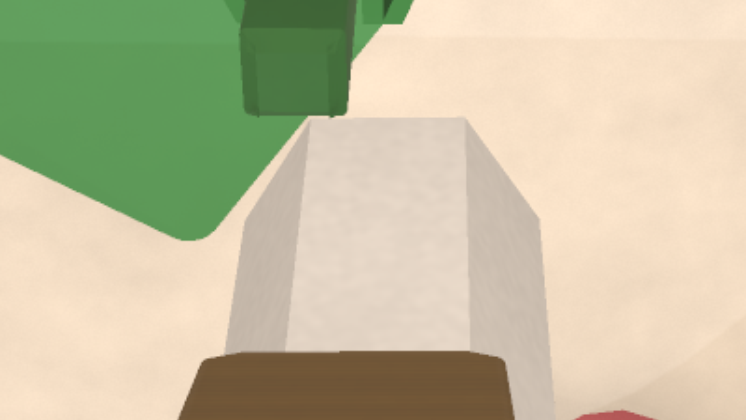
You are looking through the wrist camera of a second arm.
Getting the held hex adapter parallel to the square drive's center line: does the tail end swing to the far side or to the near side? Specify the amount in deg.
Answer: 1 degree to the near side
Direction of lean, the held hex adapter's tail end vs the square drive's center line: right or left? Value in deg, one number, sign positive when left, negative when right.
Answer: 0
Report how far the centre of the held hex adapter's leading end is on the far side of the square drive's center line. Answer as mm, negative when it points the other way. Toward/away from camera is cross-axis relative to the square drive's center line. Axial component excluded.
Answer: 0.2
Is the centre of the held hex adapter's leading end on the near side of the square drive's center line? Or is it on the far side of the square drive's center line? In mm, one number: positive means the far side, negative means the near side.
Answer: 0.2
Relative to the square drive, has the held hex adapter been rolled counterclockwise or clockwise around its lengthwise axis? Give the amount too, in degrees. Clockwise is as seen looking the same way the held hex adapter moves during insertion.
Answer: 1 degree counterclockwise
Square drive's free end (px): [292, 82]
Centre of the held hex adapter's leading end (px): [391, 216]
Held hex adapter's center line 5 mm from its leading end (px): [389, 280]
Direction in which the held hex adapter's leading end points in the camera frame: [0.02, -0.53, 0.85]
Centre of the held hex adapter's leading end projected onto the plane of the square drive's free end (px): [396, 94]
